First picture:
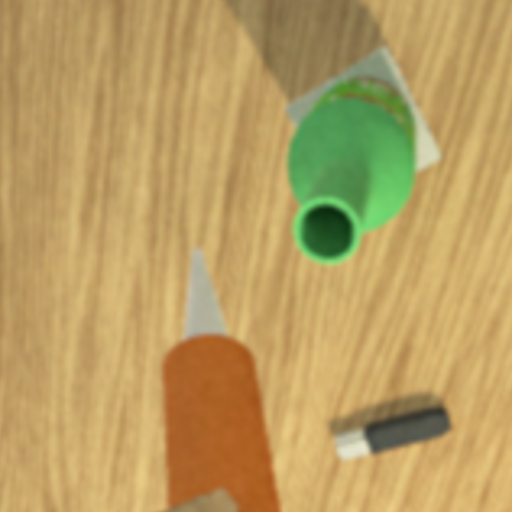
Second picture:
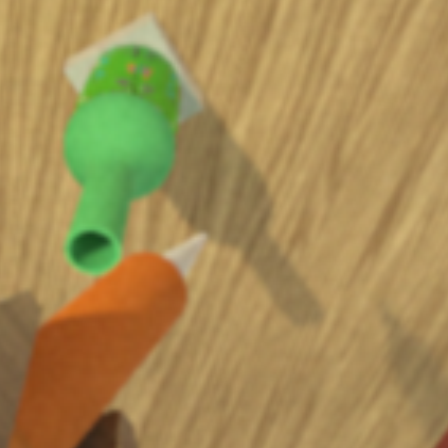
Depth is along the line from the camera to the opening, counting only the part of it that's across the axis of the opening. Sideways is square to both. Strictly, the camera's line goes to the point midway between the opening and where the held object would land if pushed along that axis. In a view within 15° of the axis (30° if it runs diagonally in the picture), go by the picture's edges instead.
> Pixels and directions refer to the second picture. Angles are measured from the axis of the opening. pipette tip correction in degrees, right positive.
-17
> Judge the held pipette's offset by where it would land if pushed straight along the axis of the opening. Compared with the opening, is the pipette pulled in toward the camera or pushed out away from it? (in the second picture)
Pulled in
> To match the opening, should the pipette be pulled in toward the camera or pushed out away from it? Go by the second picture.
Pushed out
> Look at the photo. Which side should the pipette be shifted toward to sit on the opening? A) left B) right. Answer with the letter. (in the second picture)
A
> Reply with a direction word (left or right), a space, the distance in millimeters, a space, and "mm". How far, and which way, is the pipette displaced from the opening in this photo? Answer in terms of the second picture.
right 31 mm
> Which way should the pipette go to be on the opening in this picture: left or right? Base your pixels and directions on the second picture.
left
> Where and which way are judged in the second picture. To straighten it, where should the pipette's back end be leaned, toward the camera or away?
It should be leaned away from the camera.
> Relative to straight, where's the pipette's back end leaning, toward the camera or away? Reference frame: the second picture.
It's leaning toward the camera.
